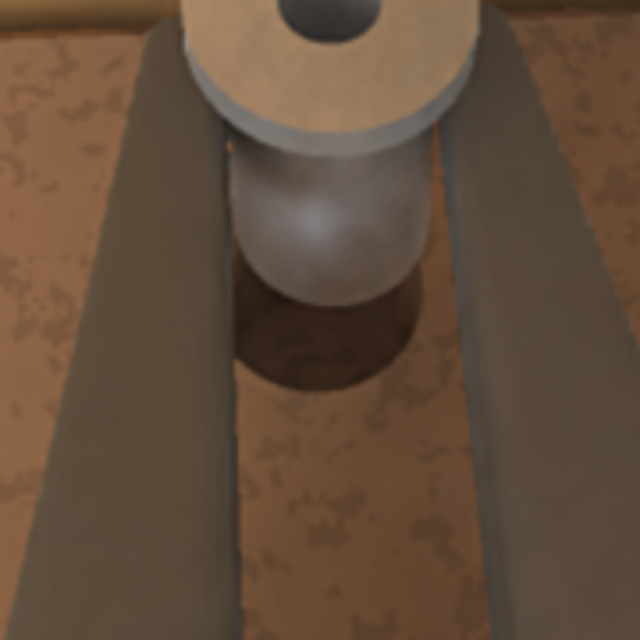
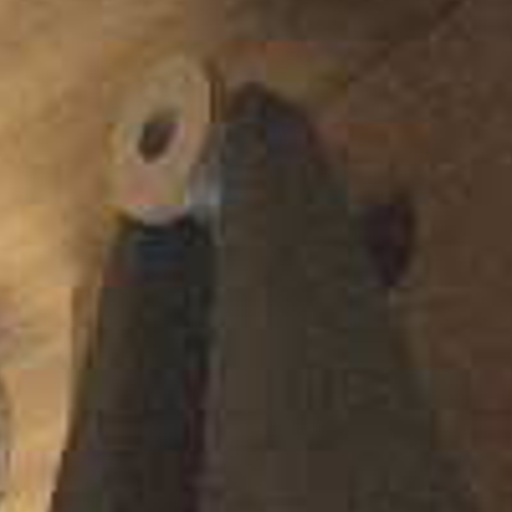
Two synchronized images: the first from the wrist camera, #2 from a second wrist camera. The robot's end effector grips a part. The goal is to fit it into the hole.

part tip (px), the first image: (330, 211)
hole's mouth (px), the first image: (314, 284)
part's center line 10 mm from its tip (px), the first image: (330, 104)
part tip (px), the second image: (320, 205)
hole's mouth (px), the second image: (369, 237)
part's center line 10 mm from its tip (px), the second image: (236, 167)
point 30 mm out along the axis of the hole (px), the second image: (107, 123)
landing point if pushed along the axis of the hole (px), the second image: (376, 229)
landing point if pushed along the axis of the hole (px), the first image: (332, 278)
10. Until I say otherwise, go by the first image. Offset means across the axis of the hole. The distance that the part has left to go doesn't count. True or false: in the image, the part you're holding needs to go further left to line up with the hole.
True
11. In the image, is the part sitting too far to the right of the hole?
Yes
